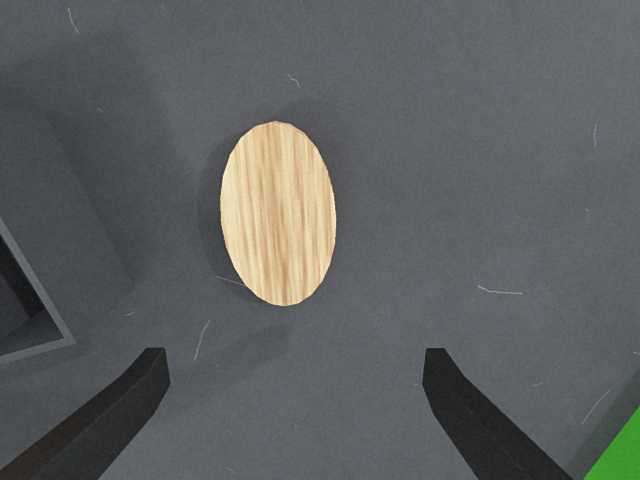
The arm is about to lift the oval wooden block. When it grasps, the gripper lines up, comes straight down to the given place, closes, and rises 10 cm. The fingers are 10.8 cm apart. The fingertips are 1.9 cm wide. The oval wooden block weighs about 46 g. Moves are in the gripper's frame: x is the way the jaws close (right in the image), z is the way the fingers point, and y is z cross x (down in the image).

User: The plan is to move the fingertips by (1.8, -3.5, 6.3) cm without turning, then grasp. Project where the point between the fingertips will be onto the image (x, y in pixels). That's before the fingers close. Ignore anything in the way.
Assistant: (334, 239)

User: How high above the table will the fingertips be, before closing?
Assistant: 0.8 cm

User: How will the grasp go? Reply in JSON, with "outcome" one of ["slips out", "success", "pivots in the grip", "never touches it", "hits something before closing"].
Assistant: {"outcome": "hits something before closing"}

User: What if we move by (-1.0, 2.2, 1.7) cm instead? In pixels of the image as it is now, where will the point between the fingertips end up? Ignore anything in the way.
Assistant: (278, 381)

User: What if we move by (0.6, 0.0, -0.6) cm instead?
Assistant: (310, 377)

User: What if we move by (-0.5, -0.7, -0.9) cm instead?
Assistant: (282, 366)

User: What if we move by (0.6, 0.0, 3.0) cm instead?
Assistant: (312, 328)

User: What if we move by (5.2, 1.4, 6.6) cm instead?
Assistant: (389, 315)

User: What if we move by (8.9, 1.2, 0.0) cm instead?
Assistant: (502, 390)

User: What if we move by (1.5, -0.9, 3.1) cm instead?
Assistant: (329, 310)
